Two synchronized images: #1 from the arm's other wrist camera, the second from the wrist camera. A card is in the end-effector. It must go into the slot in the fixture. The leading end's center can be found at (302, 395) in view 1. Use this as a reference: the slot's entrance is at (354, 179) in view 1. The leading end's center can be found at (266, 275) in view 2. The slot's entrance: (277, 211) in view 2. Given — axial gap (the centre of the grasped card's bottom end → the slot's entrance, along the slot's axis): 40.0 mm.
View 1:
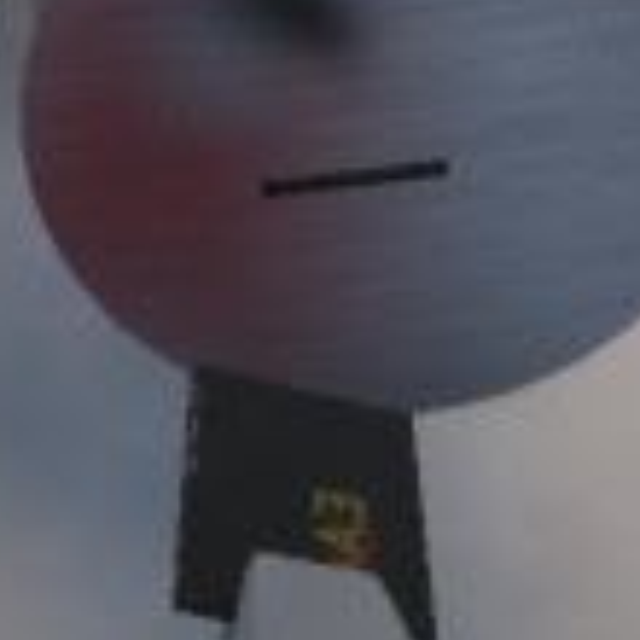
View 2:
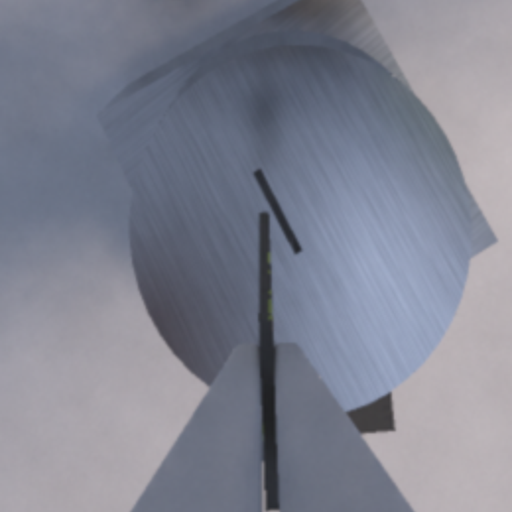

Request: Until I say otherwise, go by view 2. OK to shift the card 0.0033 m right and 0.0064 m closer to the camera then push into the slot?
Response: Not yet. That move goes the wrong way. Twist the card 27° counterclockwise, as seen from its back end. Move the card 0.0033 m right and 0.0064 m farther from the camera. Then push it straight in.
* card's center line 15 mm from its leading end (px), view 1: (304, 497)
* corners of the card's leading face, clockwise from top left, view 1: (196, 361), (412, 412), (405, 425), (190, 374)
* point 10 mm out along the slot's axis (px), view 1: (357, 224)
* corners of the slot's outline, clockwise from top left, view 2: (252, 172), (260, 167), (303, 250), (294, 255)
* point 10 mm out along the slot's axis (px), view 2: (278, 230)
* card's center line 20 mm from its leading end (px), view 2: (267, 349)
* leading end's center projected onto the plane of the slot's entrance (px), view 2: (264, 187)
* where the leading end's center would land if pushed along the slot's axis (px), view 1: (299, 186)
